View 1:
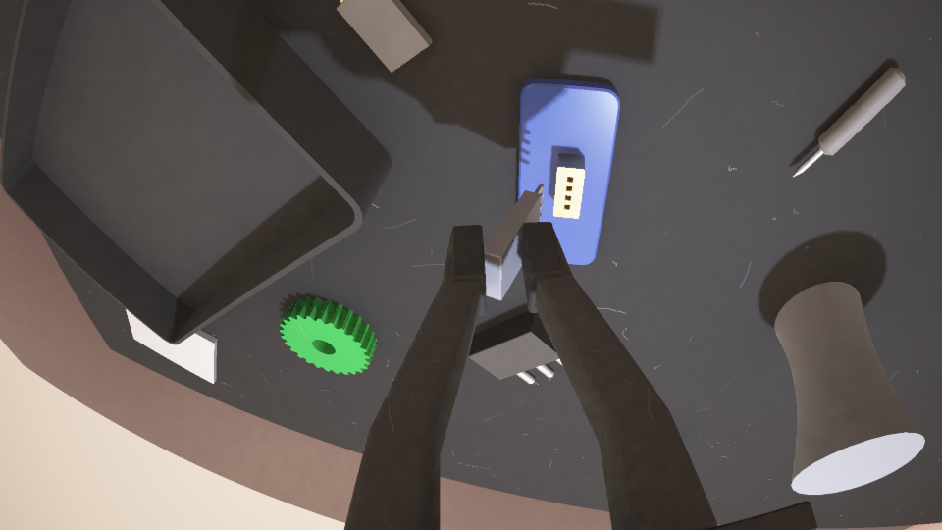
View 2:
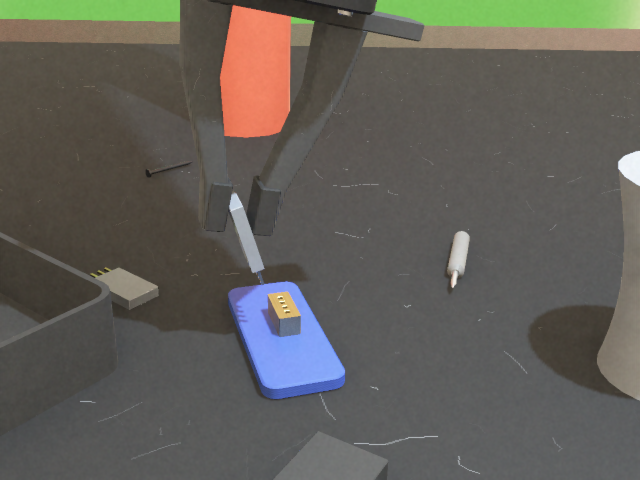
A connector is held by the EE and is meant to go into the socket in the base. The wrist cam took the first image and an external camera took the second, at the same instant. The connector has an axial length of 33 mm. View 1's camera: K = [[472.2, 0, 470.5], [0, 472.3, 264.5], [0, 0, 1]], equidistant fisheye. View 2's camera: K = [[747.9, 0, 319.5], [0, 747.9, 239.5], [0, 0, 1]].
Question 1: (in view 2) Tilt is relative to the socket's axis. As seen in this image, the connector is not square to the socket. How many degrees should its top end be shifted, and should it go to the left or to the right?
16 degrees, to the right
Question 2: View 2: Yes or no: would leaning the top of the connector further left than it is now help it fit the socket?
no
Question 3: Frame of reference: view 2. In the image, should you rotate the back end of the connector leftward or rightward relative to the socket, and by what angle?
Rightward, 16°
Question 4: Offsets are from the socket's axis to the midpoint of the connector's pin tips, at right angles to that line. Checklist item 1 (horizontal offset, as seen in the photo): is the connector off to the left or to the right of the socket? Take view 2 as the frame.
Left
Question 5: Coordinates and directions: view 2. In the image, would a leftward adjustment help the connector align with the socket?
No
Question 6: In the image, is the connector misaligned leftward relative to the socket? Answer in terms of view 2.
Yes
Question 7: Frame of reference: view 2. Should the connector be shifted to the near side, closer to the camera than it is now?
Yes
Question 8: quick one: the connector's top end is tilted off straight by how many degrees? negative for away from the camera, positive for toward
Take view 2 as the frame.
+4°
